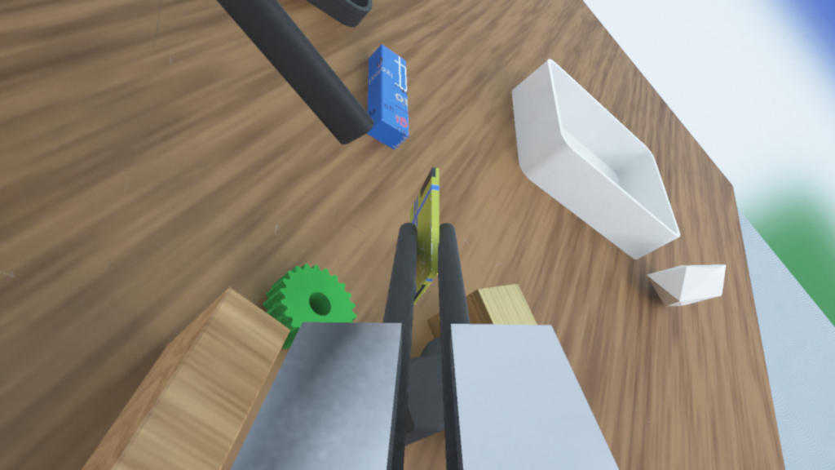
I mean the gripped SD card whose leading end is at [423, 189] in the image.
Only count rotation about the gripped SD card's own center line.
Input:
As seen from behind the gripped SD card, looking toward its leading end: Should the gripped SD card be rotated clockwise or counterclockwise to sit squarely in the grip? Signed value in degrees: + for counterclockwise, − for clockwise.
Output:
16
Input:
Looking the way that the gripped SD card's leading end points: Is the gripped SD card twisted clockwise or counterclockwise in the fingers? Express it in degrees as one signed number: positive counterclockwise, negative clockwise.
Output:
-16
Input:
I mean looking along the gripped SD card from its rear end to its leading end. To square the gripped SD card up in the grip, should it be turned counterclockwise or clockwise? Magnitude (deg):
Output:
16° counterclockwise
